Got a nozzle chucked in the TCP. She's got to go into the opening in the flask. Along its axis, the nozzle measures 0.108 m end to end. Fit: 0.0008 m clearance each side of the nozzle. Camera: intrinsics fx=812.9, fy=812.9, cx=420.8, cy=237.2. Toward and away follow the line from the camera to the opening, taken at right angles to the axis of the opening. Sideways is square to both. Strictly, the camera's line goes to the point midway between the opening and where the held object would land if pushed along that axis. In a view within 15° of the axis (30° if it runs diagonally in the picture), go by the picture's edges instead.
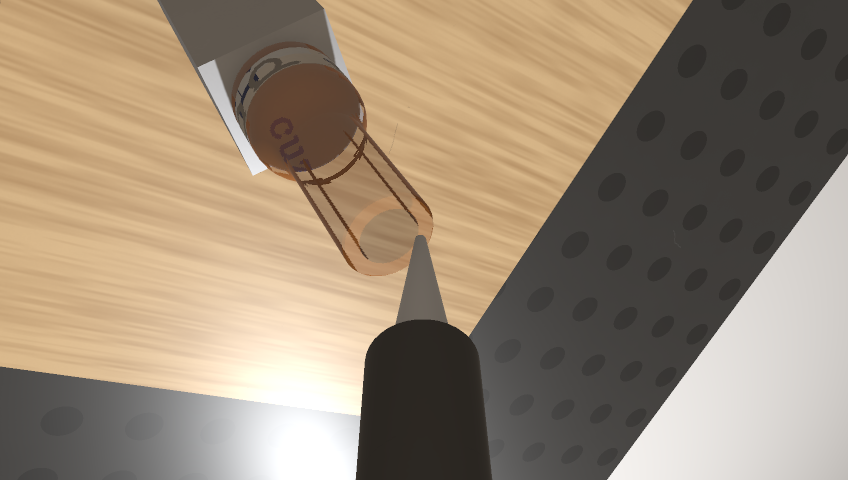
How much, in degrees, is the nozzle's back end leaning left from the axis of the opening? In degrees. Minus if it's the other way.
+19
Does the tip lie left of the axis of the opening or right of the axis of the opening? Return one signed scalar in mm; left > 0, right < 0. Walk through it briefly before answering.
Tip at [420, 239], opening at [389, 236]
Gap along the axis ≈ 3.3 mm
Pushed straight in, it lands at [413, 230]
Its miss has a component of 23.0 px right
Scale that way ≈ 5.38 px/mm
Offset = 23.0 / 5.38 = 4.3 mm
=> -4.3
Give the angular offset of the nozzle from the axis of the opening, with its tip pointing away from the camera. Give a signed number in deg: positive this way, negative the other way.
+15
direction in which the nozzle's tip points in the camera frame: [-0.01, -0.53, 0.85]
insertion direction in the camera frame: [-0.41, -0.53, 0.74]
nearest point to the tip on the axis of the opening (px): [396, 246]
